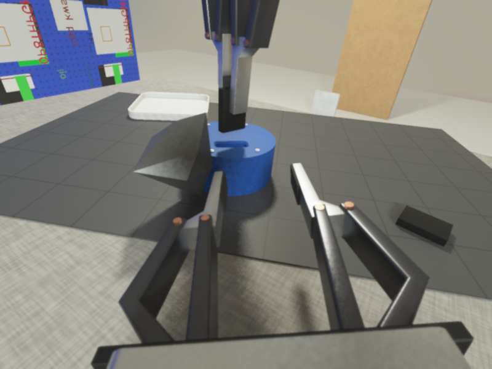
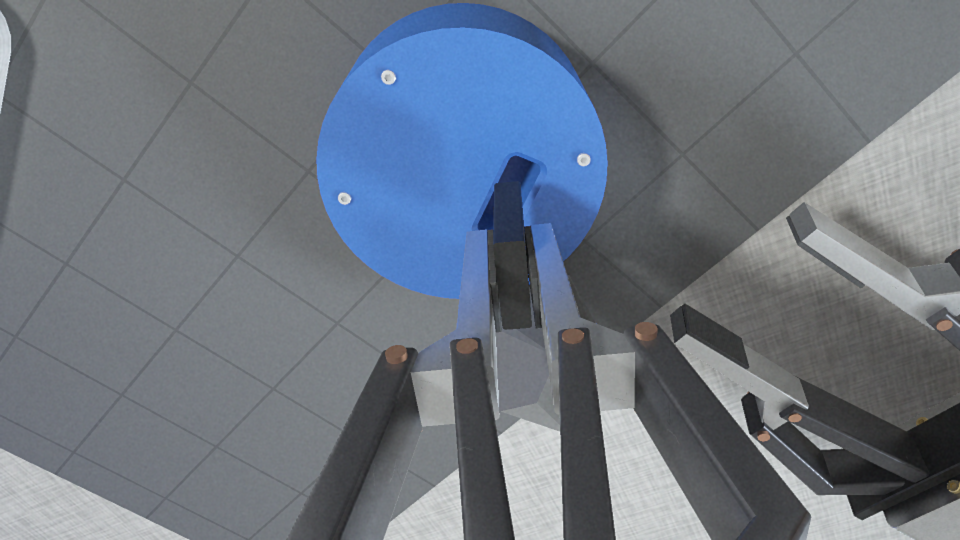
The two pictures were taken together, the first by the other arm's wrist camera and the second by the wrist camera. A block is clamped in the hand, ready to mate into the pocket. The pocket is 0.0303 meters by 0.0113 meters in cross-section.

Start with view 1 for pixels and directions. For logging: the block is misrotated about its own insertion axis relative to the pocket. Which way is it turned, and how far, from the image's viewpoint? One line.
counterclockwise 29.8 degrees
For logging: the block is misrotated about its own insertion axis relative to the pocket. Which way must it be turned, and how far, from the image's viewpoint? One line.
clockwise 29.8 degrees
